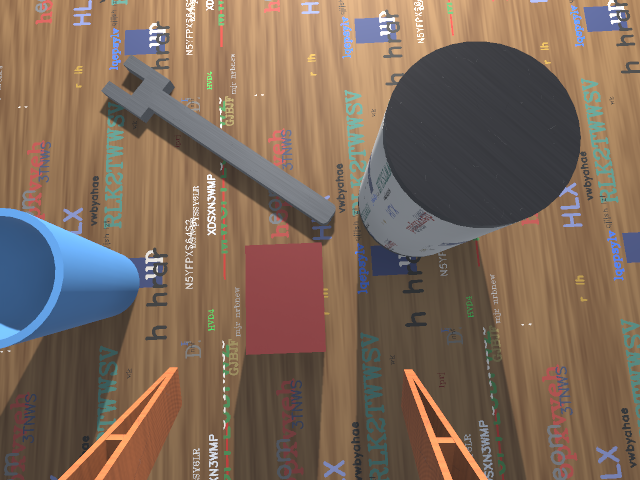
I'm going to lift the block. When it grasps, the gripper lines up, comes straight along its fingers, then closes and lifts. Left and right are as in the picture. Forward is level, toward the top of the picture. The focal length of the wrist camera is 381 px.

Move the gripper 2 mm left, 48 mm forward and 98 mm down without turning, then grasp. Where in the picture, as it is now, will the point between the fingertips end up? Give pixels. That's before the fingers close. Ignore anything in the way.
(301, 264)

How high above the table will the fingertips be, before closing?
20 mm

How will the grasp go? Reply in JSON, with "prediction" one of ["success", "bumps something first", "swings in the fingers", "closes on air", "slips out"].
{"prediction": "success"}

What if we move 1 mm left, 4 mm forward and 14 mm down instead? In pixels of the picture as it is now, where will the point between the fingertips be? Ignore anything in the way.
(292, 365)

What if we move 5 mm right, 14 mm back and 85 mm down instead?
(312, 378)

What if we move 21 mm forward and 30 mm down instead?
(297, 317)

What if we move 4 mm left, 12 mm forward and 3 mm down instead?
(279, 348)

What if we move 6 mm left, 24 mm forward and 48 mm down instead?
(287, 308)

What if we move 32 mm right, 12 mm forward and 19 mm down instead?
(380, 343)

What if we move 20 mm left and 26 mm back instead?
(226, 474)

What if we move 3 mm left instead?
(282, 387)
